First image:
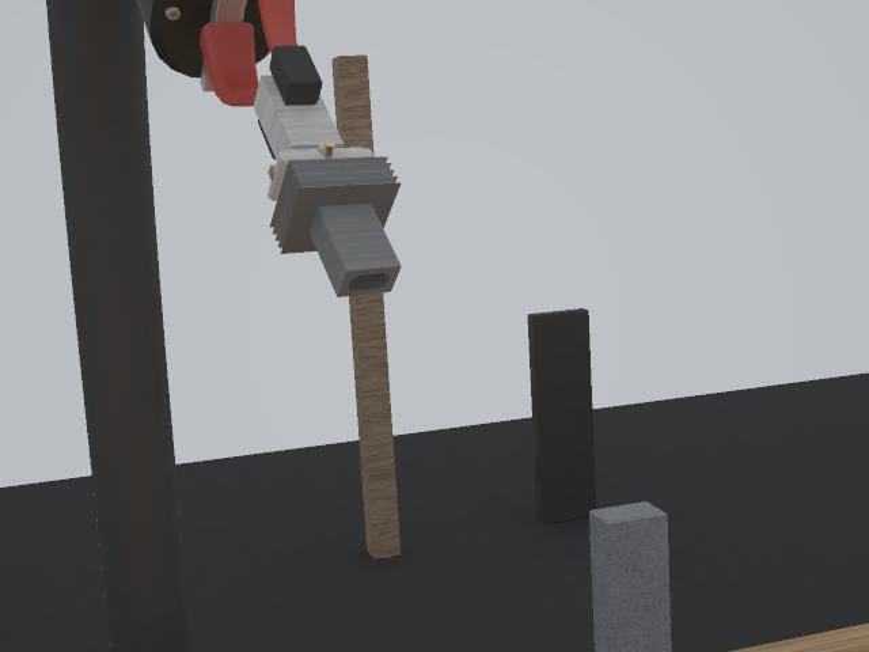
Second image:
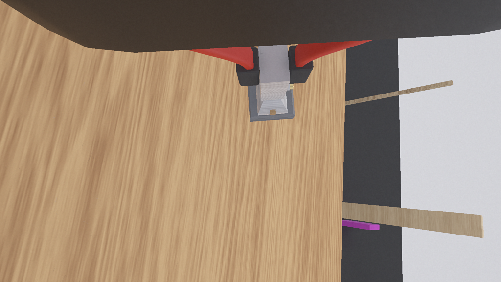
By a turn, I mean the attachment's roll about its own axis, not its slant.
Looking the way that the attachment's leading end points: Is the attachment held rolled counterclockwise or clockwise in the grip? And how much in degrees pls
2° counterclockwise
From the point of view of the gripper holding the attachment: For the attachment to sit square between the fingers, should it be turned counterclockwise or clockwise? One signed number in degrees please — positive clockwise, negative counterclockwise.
2
